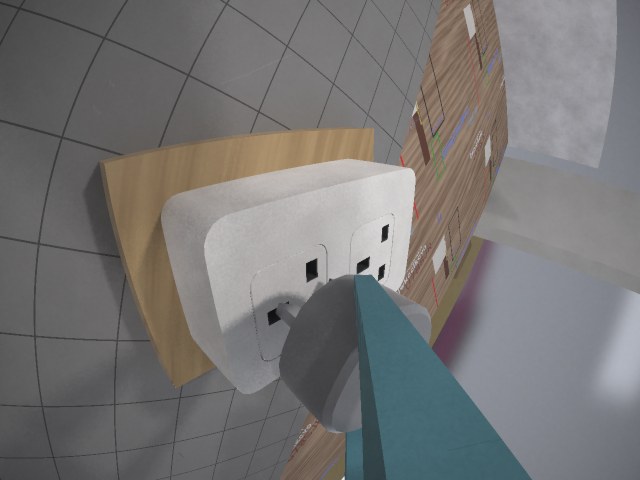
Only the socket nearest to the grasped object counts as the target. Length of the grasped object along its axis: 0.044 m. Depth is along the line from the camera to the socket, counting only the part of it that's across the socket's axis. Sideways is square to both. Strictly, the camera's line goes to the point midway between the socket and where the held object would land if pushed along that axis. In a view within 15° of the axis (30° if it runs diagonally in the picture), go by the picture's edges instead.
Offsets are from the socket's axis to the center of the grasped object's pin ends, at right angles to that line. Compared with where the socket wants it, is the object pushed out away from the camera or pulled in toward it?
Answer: Pushed out

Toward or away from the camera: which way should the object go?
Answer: Toward the camera

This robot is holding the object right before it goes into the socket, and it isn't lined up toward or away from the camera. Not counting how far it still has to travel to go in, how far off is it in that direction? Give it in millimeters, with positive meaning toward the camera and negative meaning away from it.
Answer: -2.0 mm

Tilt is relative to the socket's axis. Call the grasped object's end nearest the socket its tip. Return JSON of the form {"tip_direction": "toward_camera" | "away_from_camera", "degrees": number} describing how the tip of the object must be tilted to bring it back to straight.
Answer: {"tip_direction": "toward_camera", "degrees": 6.8}

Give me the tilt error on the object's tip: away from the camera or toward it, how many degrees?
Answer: Away from the camera, 6.8°

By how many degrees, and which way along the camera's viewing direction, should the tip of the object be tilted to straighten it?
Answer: 6.8° toward the camera

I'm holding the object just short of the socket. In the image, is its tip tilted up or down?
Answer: Up

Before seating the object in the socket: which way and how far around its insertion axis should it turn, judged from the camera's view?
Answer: counterclockwise 27.9°

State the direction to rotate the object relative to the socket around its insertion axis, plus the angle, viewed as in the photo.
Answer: counterclockwise, 27.9°

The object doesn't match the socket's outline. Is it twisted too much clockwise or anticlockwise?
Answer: clockwise
